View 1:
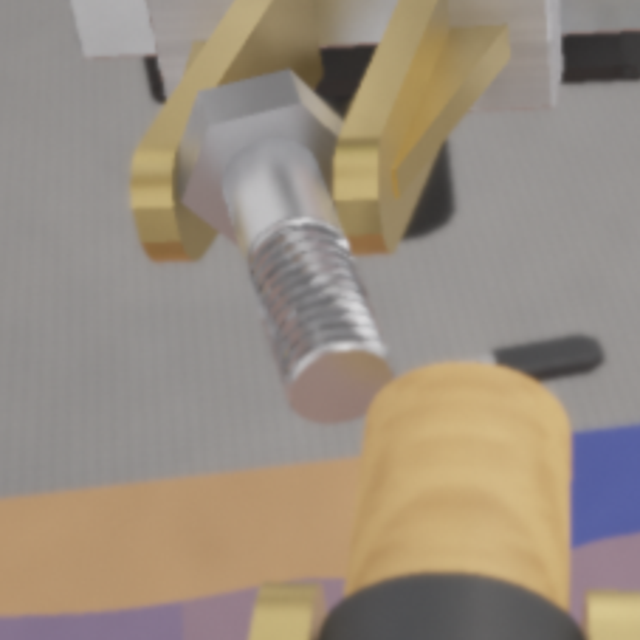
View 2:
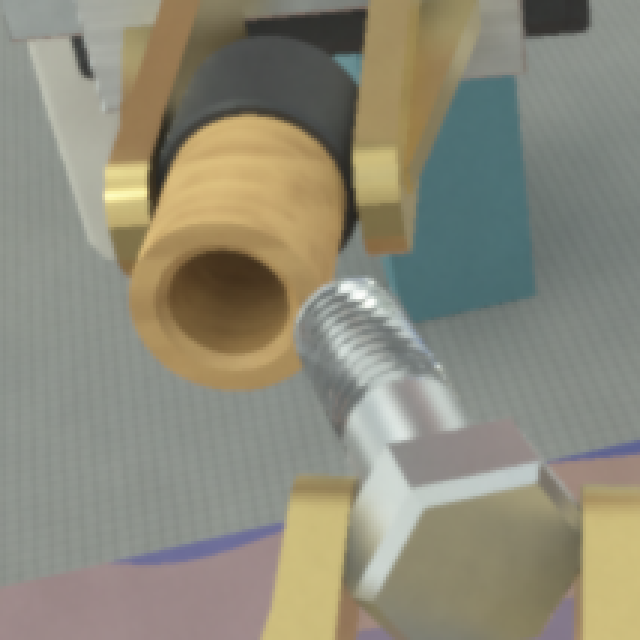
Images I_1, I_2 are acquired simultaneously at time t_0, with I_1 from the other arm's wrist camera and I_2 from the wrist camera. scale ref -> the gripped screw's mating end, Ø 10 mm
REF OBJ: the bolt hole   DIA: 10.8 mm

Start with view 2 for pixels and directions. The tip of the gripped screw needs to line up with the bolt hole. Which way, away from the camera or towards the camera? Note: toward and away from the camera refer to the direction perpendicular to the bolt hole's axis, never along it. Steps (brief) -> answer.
View 2: leading end at (347, 326), bolt hole at (227, 309)
View 1: leading end at (341, 387), bolt hole at (467, 434)
Let g be the gap along the axis, d the offset away from view 2's camera, and s the offset to the right in view 2
s ≈ 10.4 mm
In view 2 it looks -1.4 mm out along the axis: 0.54 g + 0.84 d - 0.06 s = -1.4
In view 1 it looks 3.3 mm out along the axis: 0.75 g - 0.61 d - 0.26 s = 3.3
Solving: g = 4.8 mm, d = -4.0 mm
Answer: Away

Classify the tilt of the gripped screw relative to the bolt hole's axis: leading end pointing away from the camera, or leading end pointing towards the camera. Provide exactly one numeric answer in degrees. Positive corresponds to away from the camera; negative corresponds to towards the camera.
7

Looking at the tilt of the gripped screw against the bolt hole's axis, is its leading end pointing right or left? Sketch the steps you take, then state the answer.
Leading end at (347, 326)
30 mm back along its center line: (456, 527)
If it were straight, that would be at (313, 553)
The difference has a component of 133.9 px right
At about 14.14 px/mm, that's 133.9 / 14.14 = 9.5 mm
Its tail end leans asin(9.5 / 30) = 18° that way, so its leading end points left
Answer: Left

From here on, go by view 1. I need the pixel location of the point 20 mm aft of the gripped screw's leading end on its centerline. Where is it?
(291, 239)

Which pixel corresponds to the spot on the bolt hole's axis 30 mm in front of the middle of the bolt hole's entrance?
(483, 204)

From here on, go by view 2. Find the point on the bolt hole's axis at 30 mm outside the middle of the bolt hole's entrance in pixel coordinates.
(169, 524)

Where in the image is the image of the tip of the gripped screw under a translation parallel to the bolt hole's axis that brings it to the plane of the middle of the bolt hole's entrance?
(351, 298)

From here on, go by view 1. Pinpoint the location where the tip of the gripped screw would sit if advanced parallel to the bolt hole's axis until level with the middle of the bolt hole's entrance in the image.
(336, 427)
